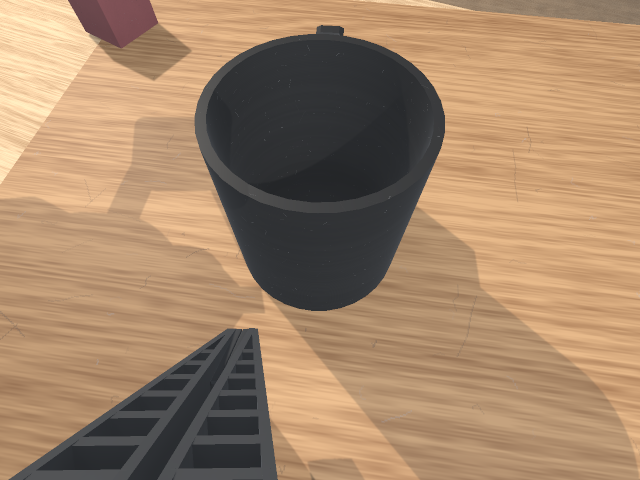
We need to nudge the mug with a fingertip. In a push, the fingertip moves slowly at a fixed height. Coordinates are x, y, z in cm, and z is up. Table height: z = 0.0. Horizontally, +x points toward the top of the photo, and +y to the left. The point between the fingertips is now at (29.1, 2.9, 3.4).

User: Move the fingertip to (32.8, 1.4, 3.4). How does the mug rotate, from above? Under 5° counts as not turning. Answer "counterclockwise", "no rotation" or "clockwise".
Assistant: no rotation

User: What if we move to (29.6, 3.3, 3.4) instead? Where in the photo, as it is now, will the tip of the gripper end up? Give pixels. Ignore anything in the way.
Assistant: (235, 330)

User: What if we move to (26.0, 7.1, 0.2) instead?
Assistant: (144, 442)
